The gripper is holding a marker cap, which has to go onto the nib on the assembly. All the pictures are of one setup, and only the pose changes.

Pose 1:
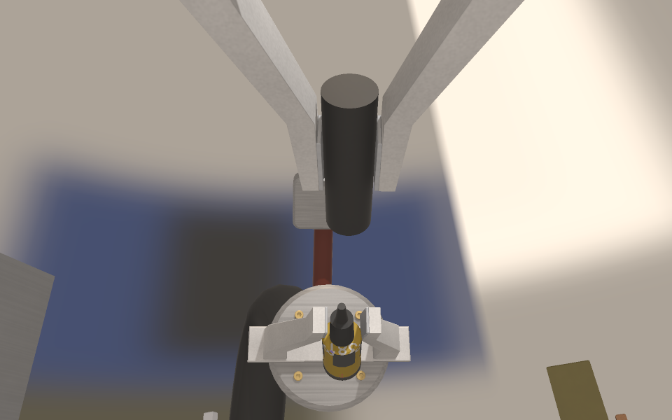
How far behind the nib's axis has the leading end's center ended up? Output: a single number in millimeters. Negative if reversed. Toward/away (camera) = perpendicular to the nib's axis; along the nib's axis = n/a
+0.8

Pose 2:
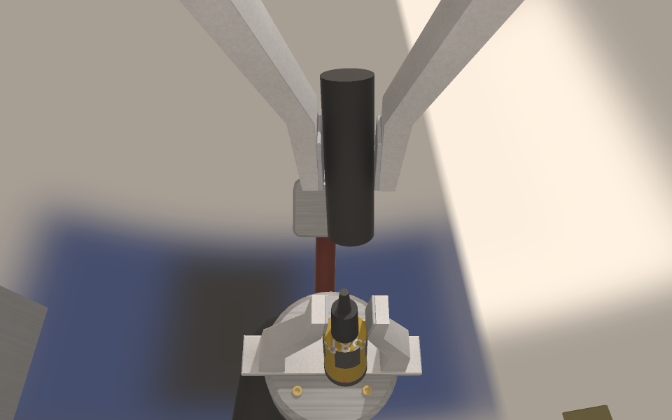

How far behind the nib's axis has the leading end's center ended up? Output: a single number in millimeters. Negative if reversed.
-0.4

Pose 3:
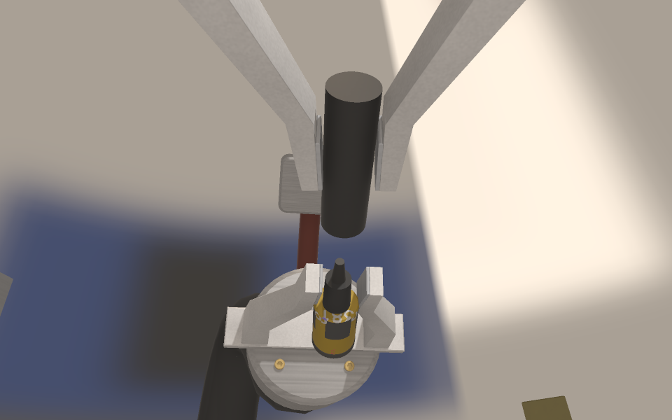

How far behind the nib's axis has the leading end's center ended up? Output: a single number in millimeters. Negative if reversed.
-0.3

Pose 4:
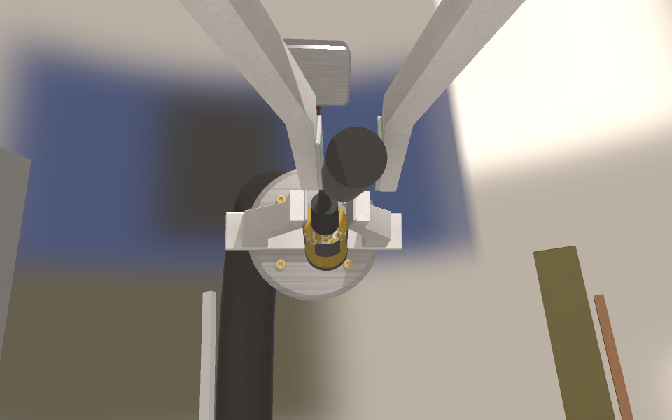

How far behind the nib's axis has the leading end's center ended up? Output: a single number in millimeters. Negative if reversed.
+0.5

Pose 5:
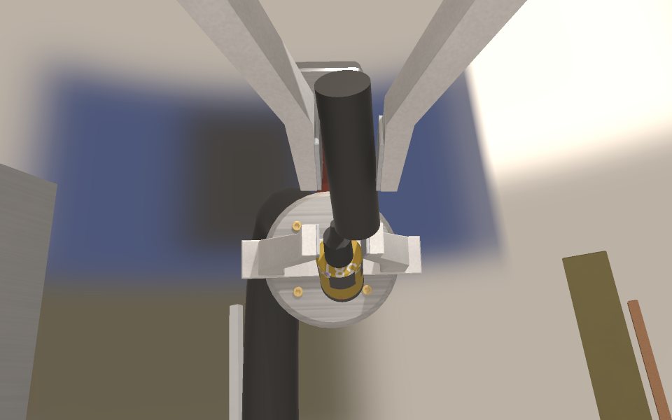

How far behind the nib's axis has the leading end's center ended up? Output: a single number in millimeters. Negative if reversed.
-3.6

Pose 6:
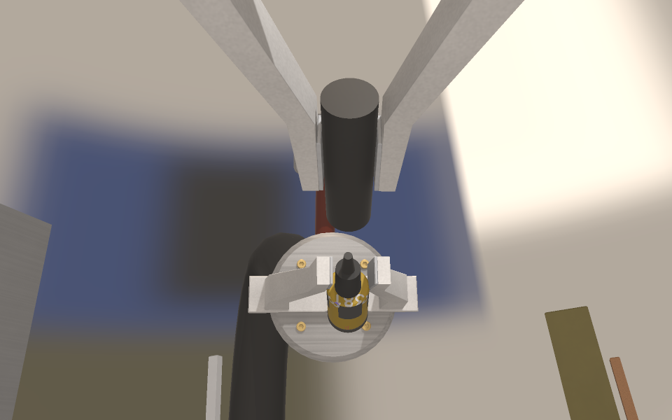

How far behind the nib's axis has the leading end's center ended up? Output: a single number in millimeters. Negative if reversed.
0.0

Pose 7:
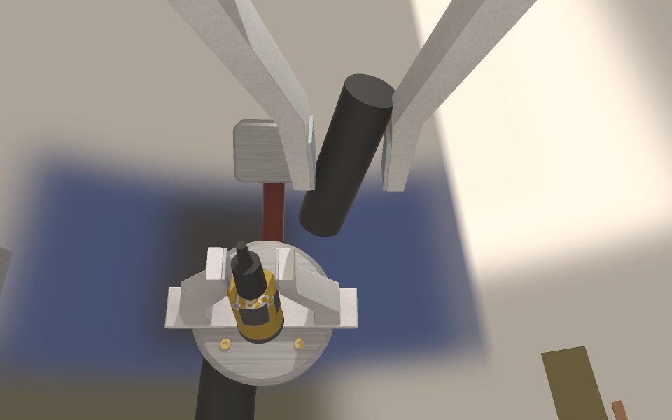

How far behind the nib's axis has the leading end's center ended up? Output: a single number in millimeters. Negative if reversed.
+2.3

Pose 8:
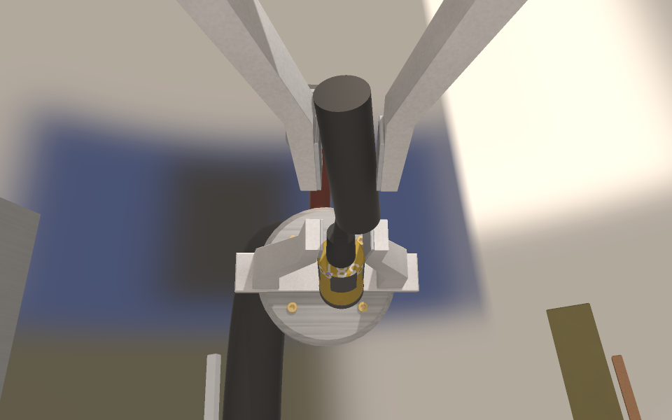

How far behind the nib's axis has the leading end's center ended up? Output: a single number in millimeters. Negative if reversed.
-0.7
